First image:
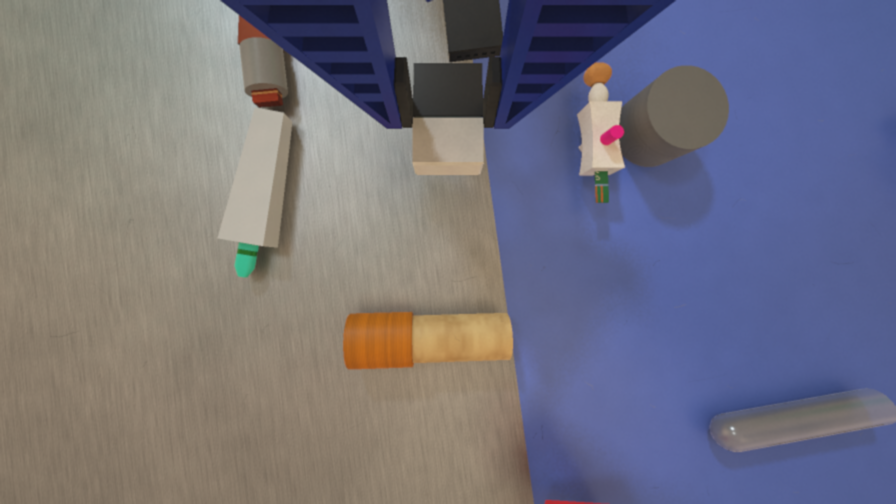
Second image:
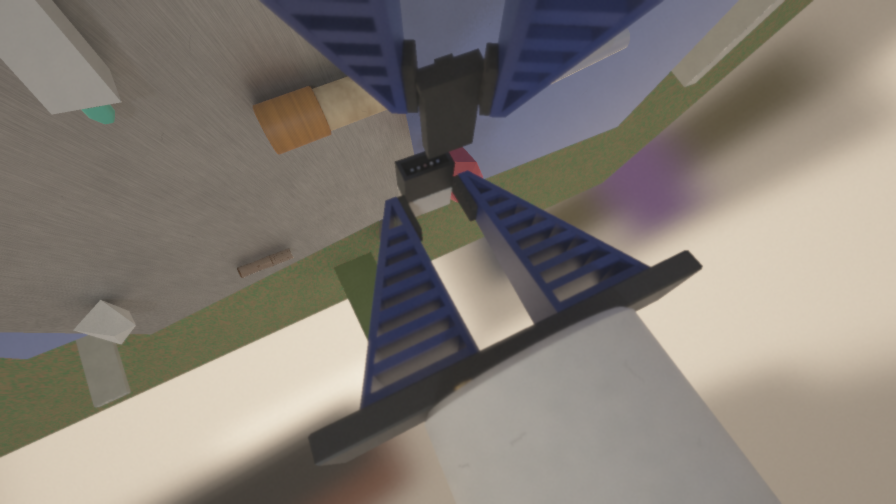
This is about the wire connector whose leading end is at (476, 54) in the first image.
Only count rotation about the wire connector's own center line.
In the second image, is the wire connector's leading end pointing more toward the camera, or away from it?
away

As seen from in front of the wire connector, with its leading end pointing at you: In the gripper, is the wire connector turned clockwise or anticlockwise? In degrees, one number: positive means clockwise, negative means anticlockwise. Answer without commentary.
24

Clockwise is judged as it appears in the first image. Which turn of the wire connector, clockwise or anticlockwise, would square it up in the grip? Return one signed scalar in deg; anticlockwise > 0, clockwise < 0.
24

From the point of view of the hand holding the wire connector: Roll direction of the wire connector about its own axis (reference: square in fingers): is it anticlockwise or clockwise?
anticlockwise

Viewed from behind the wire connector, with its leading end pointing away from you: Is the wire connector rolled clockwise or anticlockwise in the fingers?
anticlockwise
